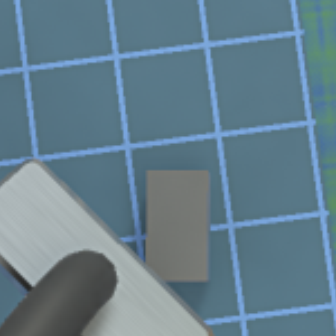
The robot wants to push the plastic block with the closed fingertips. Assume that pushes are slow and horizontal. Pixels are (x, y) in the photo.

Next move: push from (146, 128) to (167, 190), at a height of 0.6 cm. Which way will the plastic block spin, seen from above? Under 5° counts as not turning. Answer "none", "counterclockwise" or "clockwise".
none
